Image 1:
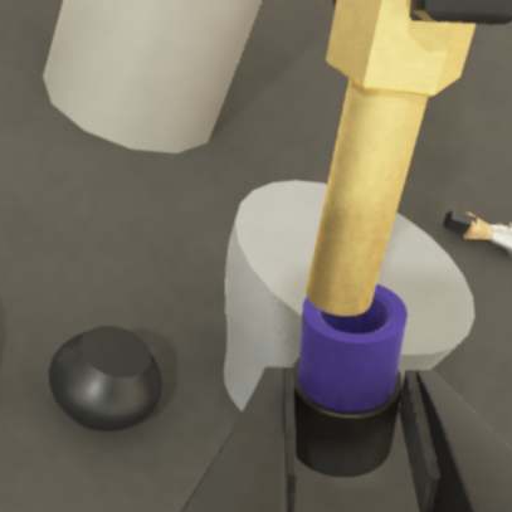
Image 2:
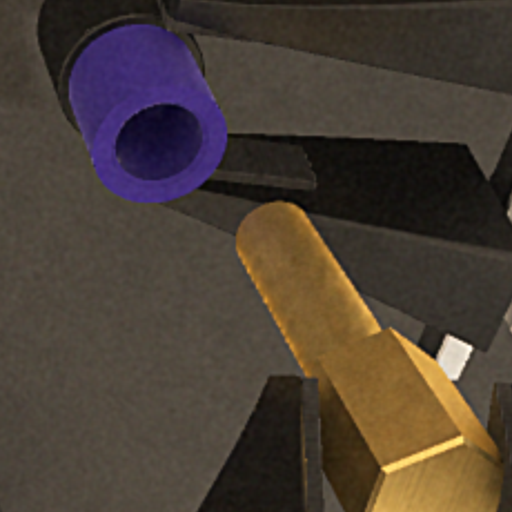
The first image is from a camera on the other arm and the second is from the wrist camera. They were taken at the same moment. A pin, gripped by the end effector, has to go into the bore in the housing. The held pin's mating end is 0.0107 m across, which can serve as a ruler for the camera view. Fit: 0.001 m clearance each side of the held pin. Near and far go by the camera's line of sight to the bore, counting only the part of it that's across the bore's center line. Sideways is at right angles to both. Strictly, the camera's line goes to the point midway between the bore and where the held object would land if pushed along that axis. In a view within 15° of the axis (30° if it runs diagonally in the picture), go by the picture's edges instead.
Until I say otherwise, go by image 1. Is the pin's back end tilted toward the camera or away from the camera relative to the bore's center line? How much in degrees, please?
Away, 3°
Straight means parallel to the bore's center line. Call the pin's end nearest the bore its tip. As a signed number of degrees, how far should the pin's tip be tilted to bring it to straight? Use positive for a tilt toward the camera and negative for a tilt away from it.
-3°
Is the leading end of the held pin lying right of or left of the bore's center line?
Left
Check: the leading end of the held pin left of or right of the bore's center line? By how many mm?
Left, 3.0 mm
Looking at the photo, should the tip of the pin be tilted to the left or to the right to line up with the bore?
To the right.
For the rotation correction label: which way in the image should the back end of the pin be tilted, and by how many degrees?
Left, 6°
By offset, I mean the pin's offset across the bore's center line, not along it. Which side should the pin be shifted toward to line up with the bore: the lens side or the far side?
the far side
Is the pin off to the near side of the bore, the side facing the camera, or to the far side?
near
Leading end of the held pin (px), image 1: (338, 295)
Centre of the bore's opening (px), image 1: (354, 309)
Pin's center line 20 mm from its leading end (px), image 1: (365, 184)
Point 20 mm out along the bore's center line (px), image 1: (365, 217)
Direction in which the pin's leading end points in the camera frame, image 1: [-0.09, 0.75, 0.65]
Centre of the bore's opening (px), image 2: (160, 146)
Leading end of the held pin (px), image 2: (272, 236)
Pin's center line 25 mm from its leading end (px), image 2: (333, 335)
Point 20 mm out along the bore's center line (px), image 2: (197, 229)
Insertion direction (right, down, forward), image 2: [-0.23, -0.65, 0.73]
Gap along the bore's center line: 13.7 mm
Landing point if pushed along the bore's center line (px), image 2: (244, 180)
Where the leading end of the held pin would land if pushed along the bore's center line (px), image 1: (332, 359)
